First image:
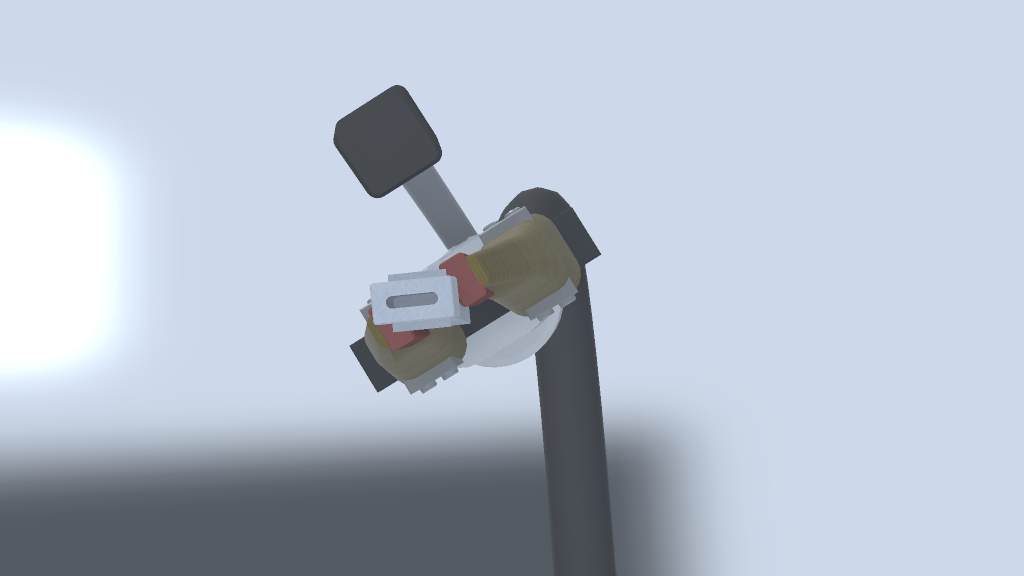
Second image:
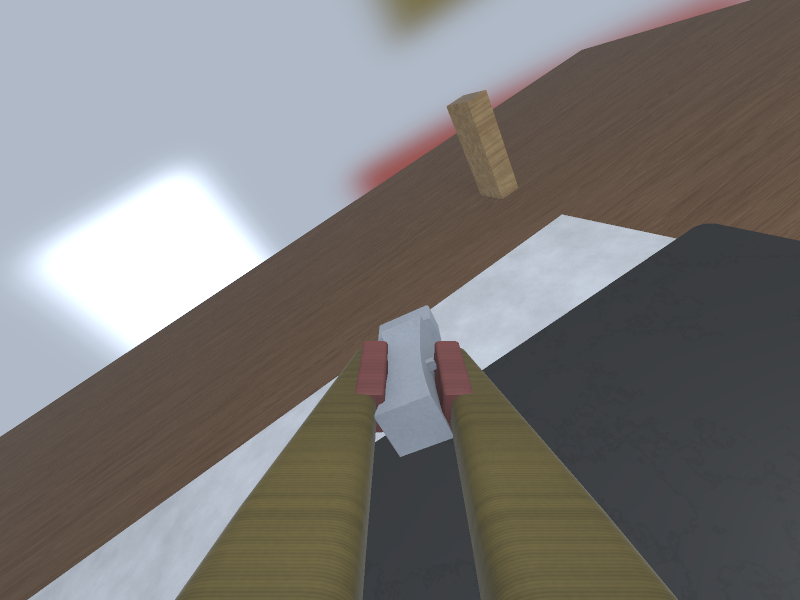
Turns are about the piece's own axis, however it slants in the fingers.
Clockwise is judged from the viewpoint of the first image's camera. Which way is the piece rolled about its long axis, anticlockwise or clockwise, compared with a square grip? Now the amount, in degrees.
25.9° clockwise

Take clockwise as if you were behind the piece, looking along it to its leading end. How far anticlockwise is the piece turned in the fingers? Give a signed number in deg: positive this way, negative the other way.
25.9

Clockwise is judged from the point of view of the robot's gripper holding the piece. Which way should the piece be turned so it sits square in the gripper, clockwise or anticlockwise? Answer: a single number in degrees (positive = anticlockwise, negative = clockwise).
-25.9

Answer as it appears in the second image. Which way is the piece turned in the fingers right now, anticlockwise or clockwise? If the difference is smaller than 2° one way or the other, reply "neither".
anticlockwise
